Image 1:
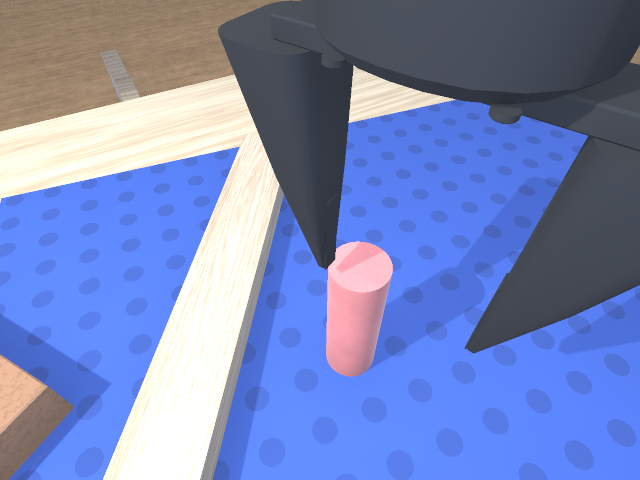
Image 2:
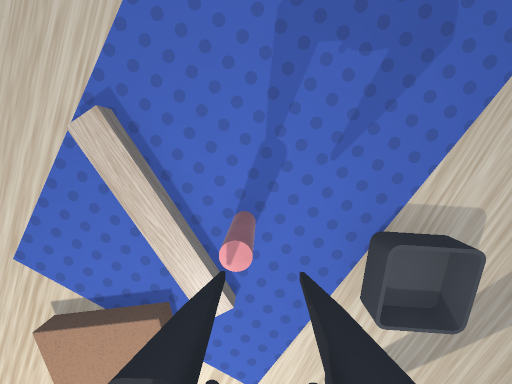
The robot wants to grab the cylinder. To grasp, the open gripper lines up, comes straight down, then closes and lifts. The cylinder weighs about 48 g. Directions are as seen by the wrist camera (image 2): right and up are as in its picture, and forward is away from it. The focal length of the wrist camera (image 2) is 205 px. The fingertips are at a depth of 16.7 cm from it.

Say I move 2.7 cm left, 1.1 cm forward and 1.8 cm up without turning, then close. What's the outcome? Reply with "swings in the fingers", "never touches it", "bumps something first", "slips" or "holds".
holds

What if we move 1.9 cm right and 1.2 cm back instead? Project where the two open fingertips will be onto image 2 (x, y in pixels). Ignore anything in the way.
[247, 281] and [327, 282]

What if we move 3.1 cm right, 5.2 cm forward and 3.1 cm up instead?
[261, 226] and [318, 226]

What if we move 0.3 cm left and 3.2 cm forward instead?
[227, 261] and [289, 261]

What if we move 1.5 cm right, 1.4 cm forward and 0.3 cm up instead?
[244, 265] and [313, 266]

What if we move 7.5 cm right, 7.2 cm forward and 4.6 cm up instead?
[299, 210] and [351, 210]

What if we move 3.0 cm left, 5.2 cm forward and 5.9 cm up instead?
[204, 199] and [260, 199]

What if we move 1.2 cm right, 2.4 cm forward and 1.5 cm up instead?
[242, 247] and [306, 248]

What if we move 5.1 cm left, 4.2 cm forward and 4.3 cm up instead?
[182, 215] and [240, 216]
